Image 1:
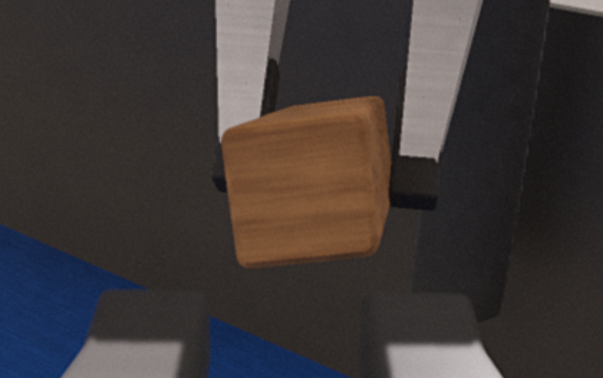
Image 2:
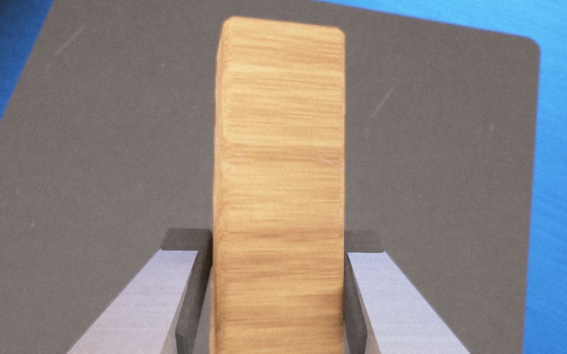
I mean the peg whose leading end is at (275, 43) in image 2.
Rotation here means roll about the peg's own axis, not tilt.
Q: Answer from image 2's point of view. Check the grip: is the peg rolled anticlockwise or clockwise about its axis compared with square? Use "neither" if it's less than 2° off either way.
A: clockwise
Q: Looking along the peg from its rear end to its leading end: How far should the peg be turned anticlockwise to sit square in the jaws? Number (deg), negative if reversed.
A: 12
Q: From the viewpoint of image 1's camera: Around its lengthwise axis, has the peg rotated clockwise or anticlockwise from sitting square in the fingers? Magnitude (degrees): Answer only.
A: anticlockwise, 12°
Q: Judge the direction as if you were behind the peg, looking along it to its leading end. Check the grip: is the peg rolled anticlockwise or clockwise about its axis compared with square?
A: clockwise
